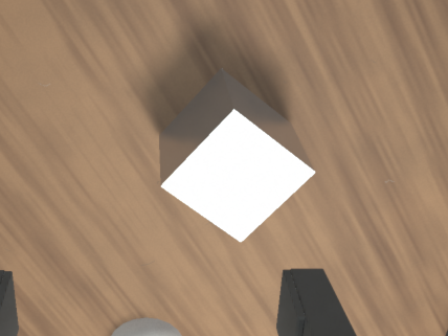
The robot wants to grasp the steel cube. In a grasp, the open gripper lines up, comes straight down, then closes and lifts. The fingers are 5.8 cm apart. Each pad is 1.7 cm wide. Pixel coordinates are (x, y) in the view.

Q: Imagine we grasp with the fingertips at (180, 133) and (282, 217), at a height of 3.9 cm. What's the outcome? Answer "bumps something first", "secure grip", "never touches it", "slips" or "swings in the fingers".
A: secure grip
